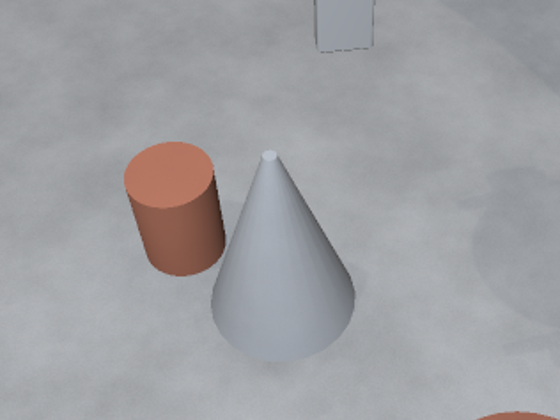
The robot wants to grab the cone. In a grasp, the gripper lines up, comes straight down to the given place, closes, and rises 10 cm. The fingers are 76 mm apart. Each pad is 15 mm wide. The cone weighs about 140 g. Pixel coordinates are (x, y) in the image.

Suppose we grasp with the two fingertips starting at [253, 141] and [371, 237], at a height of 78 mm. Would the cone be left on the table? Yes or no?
Yes
